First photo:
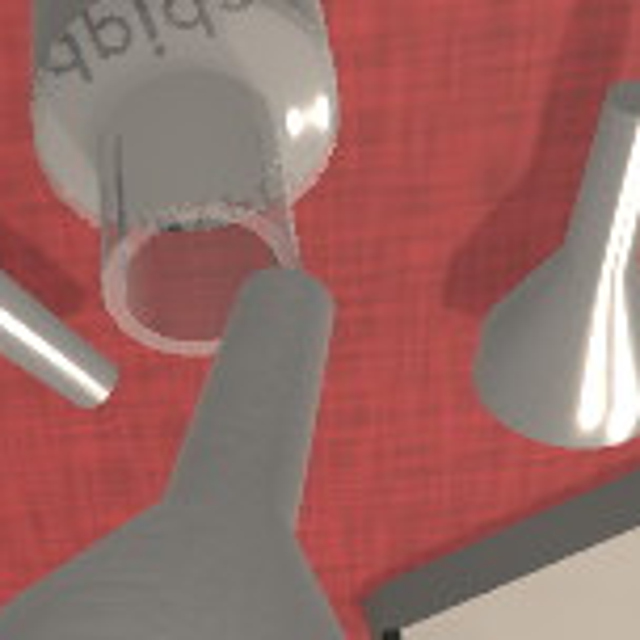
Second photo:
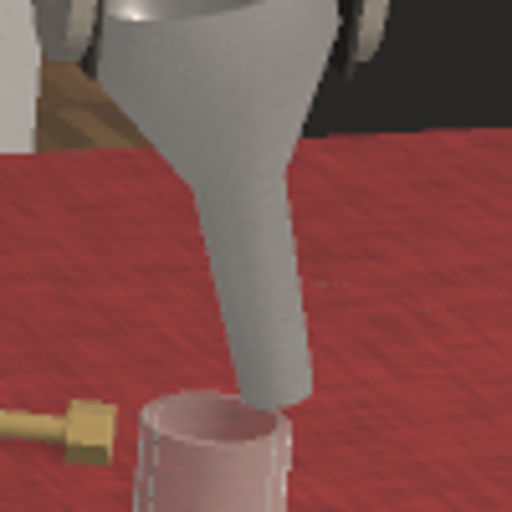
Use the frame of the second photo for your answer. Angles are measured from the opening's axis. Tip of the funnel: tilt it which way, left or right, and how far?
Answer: 15° to the left
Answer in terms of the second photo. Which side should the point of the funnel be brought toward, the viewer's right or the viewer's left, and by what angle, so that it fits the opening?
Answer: The viewer's left, 15°
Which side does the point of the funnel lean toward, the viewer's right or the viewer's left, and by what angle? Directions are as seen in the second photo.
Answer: The viewer's right, 15°
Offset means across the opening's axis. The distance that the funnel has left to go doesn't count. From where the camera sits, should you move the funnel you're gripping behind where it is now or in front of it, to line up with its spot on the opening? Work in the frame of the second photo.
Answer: In front
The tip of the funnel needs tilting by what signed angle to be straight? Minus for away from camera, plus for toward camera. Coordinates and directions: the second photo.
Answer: +5°
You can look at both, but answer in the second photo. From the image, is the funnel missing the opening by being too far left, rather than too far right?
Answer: No
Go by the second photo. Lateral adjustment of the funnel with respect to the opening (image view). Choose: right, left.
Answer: Left
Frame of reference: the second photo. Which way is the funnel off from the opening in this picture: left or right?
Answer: right
